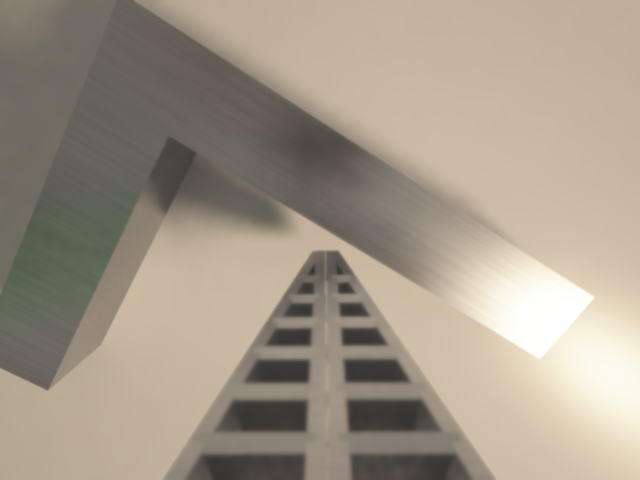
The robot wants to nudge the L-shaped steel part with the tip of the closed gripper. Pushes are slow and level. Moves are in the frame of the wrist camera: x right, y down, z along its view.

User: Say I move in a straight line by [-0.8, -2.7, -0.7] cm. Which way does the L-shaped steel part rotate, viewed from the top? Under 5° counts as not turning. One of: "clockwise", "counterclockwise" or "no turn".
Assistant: counterclockwise

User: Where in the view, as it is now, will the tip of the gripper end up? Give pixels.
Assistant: [298, 170]

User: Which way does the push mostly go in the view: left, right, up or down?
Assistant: up

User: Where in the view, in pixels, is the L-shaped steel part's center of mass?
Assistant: [251, 212]

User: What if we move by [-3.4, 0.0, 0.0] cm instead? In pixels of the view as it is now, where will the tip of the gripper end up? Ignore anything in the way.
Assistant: [214, 263]
